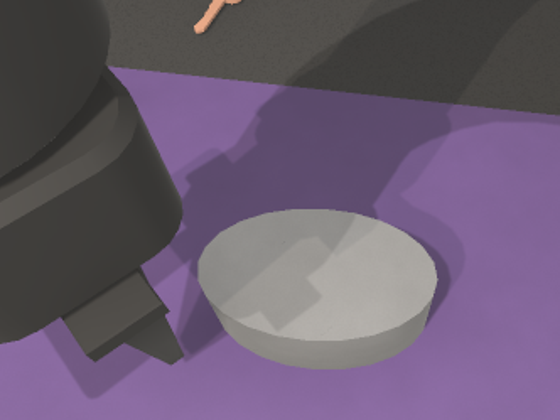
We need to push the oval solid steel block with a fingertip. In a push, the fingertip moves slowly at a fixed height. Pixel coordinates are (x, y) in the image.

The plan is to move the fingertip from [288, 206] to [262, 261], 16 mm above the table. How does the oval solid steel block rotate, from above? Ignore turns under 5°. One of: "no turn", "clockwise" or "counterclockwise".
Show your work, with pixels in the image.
In the image, it goes mostly down.
The center of mass is at [319, 290].
The push's line passes left of the center of mass.
Pushing down, left of the center of mass, turns it counterclockwise.
Answer: counterclockwise
